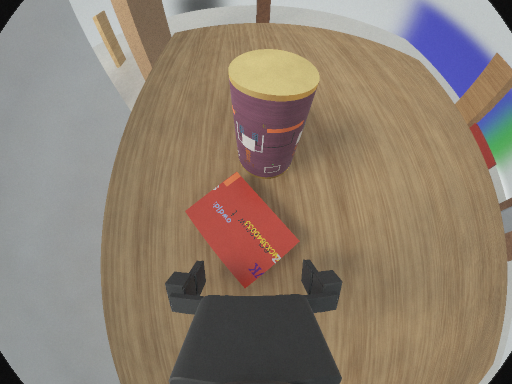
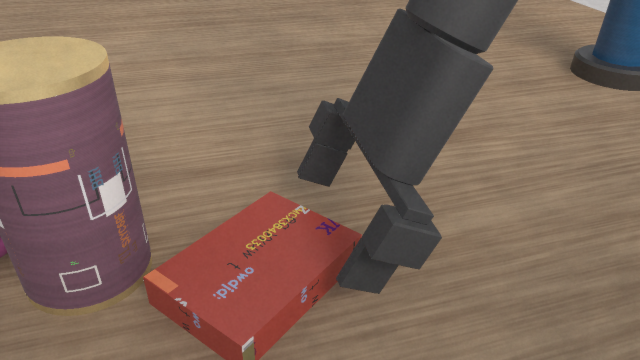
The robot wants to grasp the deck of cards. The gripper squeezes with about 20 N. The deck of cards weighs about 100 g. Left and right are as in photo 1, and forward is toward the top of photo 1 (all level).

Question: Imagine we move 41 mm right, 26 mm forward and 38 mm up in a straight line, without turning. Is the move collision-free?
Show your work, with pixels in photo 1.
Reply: Path of the gripper's tip: (253, 272) to (308, 239)
Height above the table: 21 mm to 59 mm
Nothing is in the way.
Answer: Yes
